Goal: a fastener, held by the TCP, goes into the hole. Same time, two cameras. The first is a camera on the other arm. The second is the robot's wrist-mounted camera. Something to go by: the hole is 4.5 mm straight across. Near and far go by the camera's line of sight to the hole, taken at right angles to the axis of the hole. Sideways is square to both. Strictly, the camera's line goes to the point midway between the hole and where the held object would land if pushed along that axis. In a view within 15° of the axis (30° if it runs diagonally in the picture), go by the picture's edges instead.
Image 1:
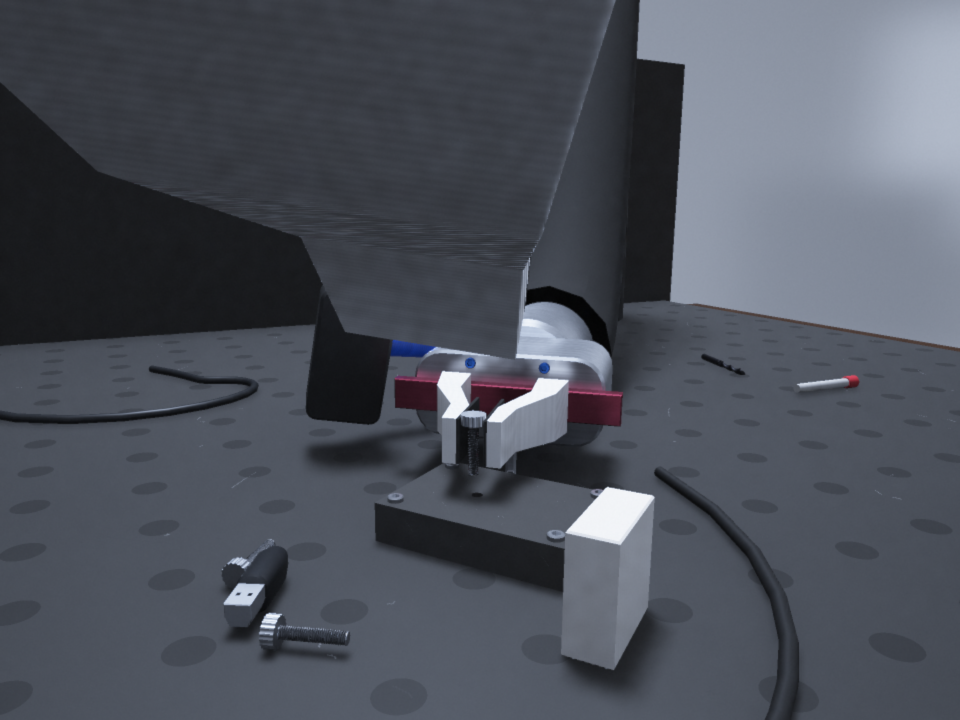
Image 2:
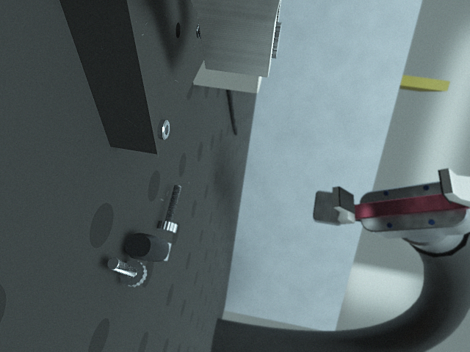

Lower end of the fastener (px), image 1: [473, 474]
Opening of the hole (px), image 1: [476, 494]
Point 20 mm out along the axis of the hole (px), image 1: [477, 444]
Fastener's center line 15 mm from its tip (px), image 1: [473, 436]
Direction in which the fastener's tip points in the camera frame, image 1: [0.00, 0.98, 0.20]
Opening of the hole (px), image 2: [178, 30]
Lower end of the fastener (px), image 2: [197, 31]
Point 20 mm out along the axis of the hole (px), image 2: [242, 38]
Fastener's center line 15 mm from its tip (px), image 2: [248, 37]
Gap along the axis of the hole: 7 mm
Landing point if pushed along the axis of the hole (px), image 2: [174, 28]
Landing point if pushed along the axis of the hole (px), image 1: [473, 492]
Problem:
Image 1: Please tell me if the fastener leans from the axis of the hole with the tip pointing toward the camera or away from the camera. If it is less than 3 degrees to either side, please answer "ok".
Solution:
ok
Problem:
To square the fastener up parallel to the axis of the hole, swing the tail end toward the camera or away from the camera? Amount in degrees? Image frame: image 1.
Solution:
1 degree toward
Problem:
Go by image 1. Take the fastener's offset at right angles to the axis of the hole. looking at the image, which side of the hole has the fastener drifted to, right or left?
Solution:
left
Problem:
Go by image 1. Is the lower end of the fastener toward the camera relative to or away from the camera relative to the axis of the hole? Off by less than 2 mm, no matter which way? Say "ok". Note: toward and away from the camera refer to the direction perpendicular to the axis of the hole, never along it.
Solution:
Away
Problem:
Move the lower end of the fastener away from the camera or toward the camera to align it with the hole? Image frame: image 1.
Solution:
Toward
